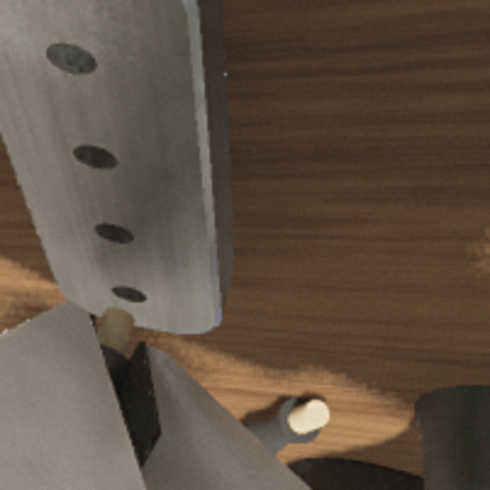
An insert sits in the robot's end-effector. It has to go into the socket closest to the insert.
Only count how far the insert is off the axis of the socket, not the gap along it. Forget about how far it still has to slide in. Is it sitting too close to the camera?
No
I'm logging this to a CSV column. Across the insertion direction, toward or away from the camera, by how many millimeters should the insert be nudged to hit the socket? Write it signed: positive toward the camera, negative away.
1.7
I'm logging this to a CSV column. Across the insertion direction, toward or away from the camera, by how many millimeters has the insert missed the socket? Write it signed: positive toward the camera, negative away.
-1.7
